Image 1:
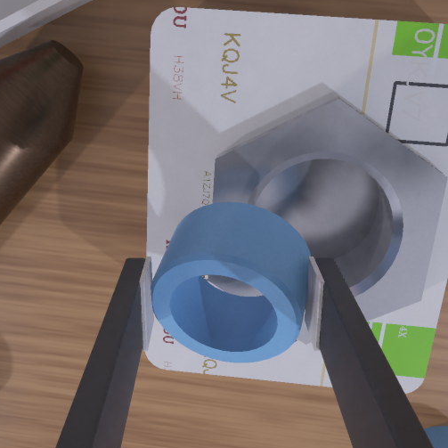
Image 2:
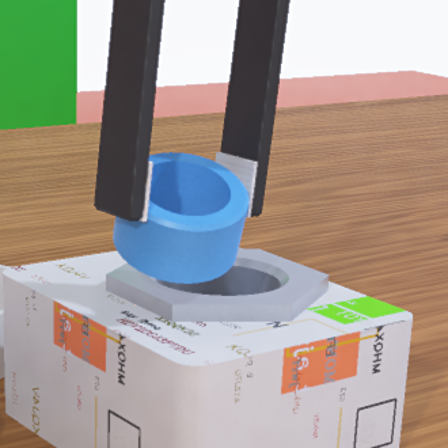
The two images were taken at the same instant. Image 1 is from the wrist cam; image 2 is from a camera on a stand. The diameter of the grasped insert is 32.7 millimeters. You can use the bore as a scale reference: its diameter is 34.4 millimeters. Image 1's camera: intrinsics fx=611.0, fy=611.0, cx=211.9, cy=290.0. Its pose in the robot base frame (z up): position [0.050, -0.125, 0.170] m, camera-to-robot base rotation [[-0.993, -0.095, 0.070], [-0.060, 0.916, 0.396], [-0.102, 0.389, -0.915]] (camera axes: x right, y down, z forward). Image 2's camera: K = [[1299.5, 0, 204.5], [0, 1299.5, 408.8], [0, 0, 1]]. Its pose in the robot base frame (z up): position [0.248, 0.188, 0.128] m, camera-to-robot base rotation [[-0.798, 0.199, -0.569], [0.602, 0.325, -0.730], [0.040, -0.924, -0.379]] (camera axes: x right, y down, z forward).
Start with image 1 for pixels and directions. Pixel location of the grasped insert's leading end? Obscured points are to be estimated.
(240, 260)
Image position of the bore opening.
(321, 231)
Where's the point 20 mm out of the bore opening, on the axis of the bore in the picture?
(327, 260)
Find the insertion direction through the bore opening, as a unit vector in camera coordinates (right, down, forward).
[0.10, -0.39, 0.92]
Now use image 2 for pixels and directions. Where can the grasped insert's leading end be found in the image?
(175, 242)
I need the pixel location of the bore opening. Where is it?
(218, 274)
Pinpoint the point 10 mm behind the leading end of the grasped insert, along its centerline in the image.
(181, 211)
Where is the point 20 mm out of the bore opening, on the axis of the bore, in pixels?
(222, 202)
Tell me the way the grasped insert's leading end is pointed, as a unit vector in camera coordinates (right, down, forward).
[-0.17, 0.70, 0.69]
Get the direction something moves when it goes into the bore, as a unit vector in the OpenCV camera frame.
[-0.04, 0.92, 0.38]
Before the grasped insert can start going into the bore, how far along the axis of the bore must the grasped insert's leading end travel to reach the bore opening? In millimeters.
12 mm
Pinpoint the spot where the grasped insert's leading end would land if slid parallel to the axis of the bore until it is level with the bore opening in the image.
(173, 288)
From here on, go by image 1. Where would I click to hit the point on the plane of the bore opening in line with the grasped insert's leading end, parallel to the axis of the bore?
(243, 243)
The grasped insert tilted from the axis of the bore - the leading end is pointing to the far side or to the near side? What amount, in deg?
22 degrees to the near side
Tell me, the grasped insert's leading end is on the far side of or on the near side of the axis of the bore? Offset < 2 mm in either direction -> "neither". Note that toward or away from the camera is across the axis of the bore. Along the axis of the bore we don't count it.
far side
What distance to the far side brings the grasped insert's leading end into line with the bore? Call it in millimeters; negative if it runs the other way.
-2
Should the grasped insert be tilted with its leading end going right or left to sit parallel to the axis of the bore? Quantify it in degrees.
10 degrees left
